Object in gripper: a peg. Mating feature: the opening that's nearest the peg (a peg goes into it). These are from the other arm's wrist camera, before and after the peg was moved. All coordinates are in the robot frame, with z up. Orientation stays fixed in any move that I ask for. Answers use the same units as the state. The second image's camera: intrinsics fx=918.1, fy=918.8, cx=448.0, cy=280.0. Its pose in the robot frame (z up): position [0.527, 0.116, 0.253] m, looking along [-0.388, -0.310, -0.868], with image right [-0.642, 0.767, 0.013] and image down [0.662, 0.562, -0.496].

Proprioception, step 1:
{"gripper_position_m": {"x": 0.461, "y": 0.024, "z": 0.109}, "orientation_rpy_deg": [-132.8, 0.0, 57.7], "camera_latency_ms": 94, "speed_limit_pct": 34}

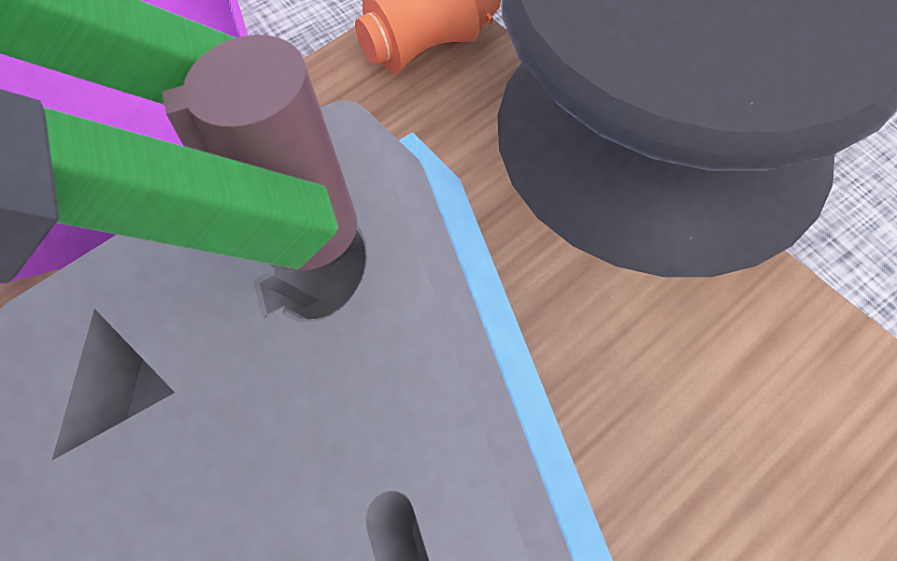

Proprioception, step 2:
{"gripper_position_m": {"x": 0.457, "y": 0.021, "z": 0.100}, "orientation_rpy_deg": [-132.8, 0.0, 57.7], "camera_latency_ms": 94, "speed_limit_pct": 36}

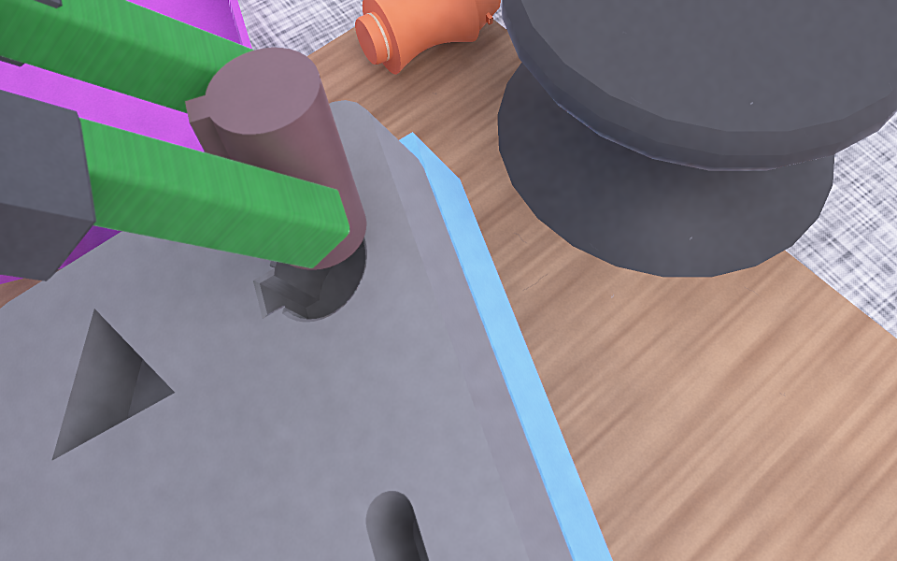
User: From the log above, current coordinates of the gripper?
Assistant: {"x": 0.457, "y": 0.021, "z": 0.100}

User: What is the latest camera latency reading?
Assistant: 94 ms
